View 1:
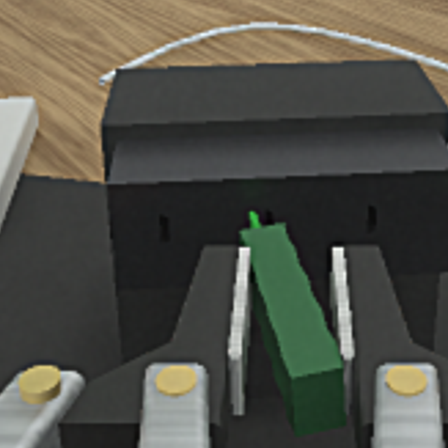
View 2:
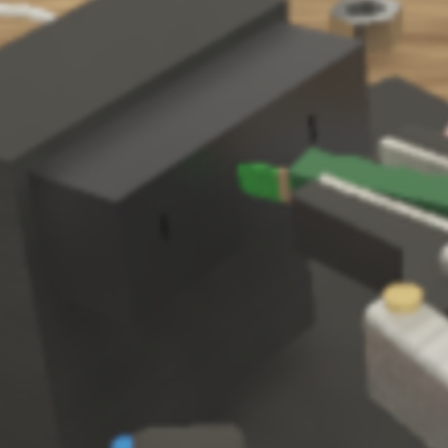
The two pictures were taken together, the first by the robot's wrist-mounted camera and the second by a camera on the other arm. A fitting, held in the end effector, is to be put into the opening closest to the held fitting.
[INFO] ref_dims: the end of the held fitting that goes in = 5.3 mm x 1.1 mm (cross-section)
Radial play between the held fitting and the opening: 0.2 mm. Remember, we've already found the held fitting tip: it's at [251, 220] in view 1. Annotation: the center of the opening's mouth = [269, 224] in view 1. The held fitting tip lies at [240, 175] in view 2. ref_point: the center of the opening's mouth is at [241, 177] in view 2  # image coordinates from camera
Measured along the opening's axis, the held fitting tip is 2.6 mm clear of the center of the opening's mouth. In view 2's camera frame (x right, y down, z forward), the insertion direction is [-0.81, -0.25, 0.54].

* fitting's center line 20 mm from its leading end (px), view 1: [276, 288]
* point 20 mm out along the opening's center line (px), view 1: [278, 292]
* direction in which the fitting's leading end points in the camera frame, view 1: [-0.23, -0.37, 0.90]
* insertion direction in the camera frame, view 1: [-0.09, -0.38, 0.92]
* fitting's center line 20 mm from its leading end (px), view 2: [360, 200]
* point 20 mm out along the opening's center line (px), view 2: [349, 210]
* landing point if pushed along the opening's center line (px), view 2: [227, 171]
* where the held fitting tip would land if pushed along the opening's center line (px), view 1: [251, 212]

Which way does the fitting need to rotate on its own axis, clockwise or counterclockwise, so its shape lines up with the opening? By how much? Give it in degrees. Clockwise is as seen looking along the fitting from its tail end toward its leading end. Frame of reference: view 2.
4° clockwise

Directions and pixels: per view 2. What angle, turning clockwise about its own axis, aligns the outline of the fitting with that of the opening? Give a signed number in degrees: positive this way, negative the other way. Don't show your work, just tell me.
4

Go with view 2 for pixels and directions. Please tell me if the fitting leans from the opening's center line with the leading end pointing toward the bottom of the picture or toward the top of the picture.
down

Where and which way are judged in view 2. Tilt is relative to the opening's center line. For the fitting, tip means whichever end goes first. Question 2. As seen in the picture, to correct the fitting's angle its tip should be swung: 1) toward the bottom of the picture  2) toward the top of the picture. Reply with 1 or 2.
2

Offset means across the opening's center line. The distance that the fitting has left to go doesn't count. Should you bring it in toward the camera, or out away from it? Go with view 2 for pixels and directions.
Out away from it

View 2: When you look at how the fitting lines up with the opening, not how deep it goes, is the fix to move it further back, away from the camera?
Yes

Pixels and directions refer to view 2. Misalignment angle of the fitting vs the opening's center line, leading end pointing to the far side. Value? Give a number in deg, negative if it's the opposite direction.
-6

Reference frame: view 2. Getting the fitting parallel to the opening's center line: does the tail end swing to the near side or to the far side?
near side

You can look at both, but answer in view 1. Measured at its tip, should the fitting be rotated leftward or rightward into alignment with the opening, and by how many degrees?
Rightward, 8°

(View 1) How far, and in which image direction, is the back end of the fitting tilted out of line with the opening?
8° to the right
